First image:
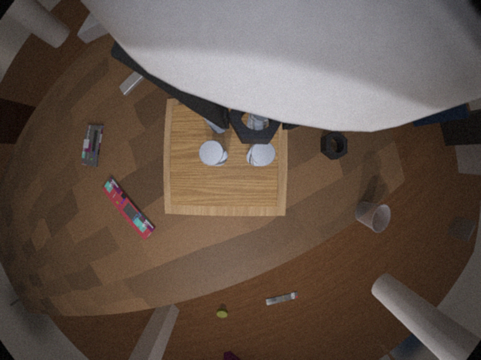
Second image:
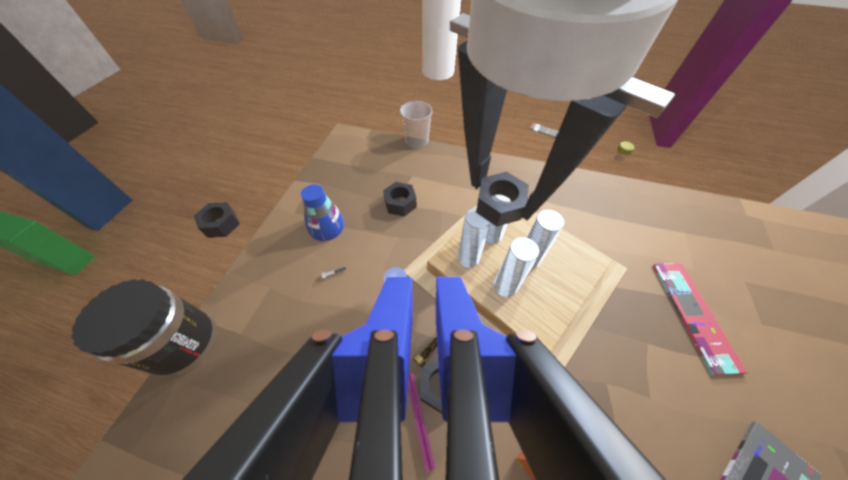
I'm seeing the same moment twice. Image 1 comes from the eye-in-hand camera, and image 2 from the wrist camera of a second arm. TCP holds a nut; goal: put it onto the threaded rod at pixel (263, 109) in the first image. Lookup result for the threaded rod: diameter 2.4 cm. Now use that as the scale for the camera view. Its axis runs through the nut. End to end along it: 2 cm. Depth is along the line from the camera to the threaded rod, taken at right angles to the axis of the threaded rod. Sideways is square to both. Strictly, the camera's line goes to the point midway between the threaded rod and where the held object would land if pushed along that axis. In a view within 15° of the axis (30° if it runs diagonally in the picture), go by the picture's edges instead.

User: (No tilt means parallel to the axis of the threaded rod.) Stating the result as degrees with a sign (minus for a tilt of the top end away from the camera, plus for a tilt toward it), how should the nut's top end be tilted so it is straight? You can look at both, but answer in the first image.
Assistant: +3°

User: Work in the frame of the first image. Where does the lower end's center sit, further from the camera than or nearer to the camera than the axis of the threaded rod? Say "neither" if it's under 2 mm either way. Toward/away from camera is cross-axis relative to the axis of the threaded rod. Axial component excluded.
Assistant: nearer

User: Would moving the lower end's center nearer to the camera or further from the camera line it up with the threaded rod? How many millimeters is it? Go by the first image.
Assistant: further, 18.3 mm

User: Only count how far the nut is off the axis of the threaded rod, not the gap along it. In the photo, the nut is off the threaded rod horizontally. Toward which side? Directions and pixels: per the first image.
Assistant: The left side

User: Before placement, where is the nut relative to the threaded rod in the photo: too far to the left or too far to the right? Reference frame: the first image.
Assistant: It's too far to the left.
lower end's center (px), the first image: (254, 123)
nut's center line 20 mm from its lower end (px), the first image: (256, 115)
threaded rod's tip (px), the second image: (478, 217)
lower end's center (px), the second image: (499, 206)
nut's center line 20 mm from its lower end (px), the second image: (503, 191)
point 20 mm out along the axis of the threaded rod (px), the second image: (482, 202)
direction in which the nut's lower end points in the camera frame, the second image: [0.02, 0.51, 0.86]
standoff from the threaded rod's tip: 8.2 mm
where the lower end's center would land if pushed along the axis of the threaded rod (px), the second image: (497, 212)
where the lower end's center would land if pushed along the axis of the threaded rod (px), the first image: (254, 125)

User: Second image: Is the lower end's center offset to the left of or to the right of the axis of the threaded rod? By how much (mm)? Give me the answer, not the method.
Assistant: right, 14.8 mm

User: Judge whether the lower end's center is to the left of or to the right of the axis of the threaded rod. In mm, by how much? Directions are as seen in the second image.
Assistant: right, 14.8 mm
